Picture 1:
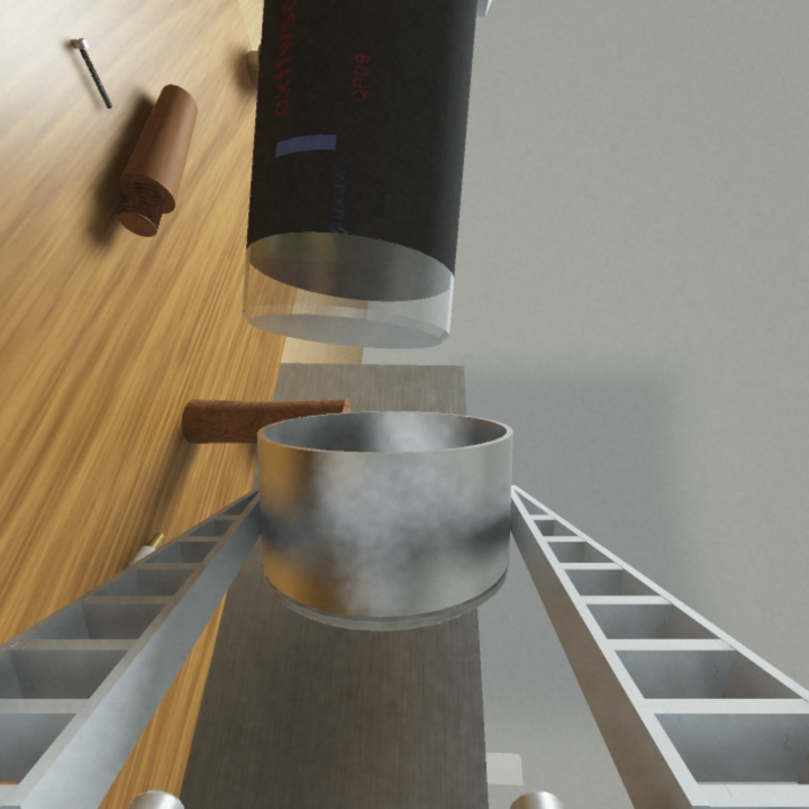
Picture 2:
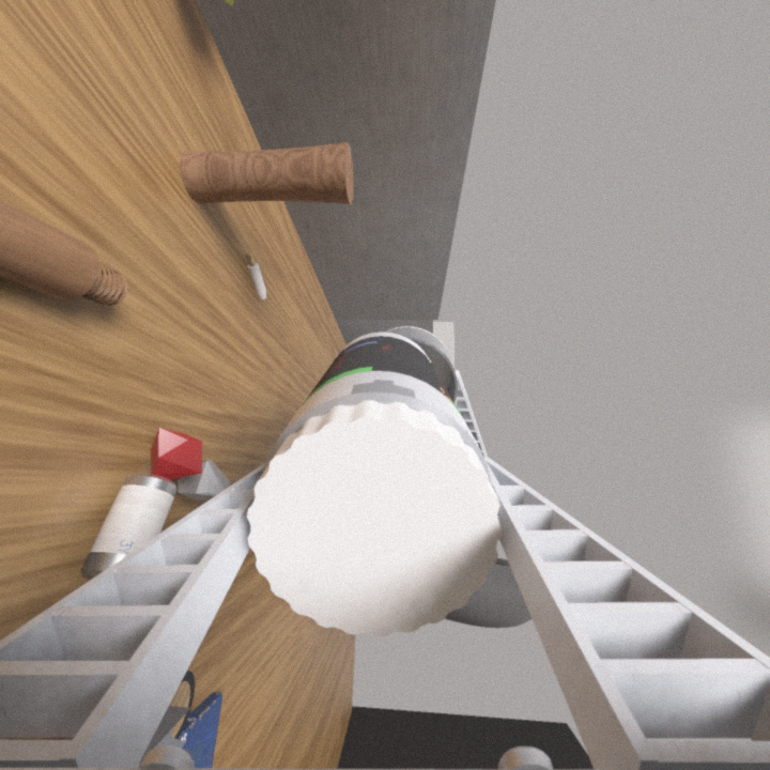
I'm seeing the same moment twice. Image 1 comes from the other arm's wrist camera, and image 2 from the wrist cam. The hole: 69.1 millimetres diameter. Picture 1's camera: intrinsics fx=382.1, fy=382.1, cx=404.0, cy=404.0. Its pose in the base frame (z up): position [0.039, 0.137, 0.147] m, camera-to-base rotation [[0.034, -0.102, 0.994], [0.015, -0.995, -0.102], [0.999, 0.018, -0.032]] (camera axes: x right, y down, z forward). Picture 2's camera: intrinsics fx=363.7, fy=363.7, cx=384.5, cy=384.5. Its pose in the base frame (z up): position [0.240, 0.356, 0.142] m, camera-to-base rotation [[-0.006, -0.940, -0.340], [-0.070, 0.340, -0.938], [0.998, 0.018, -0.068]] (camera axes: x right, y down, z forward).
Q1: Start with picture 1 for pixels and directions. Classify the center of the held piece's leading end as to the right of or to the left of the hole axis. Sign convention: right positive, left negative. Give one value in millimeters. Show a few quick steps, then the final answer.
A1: Leading end at (349, 335), hole at (387, 426)
Gap along the axis ≈ 27.7 mm
Pushed straight in, it lands at (350, 419)
Its miss has a component of 36.6 px left
Scale that way ≈ 3.2 px/mm
Offset = 36.6 / 3.2 = 11.4 mm
Answer: -11.4

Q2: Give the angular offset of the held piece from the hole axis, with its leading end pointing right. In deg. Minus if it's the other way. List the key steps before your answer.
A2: Leading end at (349, 335)
50 mm back along its center line: (361, 179)
If it were straight, that would be at (346, 172)
The difference has a component of 14.2 px right
At about 3.2 px/mm, that's 14.2 / 3.2 = 4.4 mm
Its back end leans asin(4.4 / 50) = 5° that way, so its leading end points left
Answer: -5

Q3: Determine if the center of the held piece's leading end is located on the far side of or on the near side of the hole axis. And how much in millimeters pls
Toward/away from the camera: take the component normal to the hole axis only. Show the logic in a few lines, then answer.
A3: Picture 1: leading end at (349, 335), hole at (387, 426)
Picture 2: leading end at (382, 384), hole at (405, 388)
Let g be the gap along the axis, d the offset away from picture 1's camera, and s the offset to the right in picture 1
s ≈ -11.5 mm
In picture 1 it looks 29.5 mm out along the axis: 0.99 g + 0.16 d + 0.01 s = 29.5
In picture 2 it looks -1.2 mm out along the axis: 0.35 g - 0.92 d - 0.19 s = -1.2
Solving: g = 27.6 mm, d = 14.2 mm
Answer: 14.2 mm to the far side

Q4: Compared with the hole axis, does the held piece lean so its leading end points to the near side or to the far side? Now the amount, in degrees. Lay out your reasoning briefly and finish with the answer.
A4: Leading end at (349, 335)
50 mm back along its center line: (361, 179)
If it were straight, that would be at (346, 172)
The difference has a component of 5.4 px to the far side
At about 1.56 px/mm, that's 5.4 / 1.56 = 3.5 mm
Its back end leans asin(3.5 / 50) = 4° that way, so its leading end points to the near side
Answer: 4° to the near side
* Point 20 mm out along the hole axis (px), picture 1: (386, 358)
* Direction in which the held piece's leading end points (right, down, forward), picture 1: [-0.08, 1.00, 0.02]
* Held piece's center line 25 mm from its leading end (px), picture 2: (381, 396)
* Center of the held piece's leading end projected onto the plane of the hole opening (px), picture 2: (386, 370)

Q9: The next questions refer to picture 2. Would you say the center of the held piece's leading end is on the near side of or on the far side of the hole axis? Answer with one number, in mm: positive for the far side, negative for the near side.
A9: -10.4
